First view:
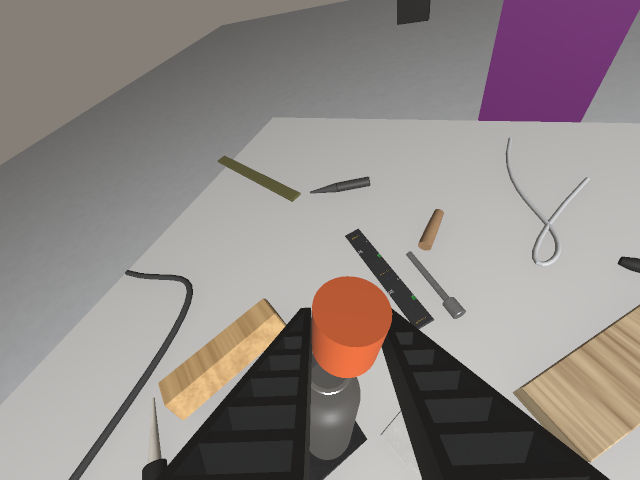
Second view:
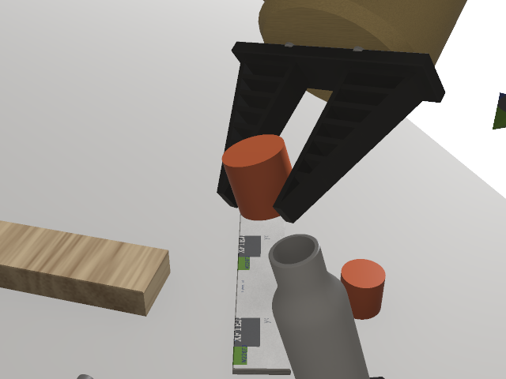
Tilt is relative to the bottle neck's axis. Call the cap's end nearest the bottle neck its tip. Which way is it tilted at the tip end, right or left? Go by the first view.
left
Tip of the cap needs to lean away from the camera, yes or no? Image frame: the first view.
No
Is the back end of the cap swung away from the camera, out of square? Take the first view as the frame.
No
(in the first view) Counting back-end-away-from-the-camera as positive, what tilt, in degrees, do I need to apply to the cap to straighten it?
2 degrees
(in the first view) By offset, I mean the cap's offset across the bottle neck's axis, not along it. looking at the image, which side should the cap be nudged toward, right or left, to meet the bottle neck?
left
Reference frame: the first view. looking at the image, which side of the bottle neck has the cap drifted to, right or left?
right
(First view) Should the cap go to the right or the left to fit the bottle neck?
It should go to the left.
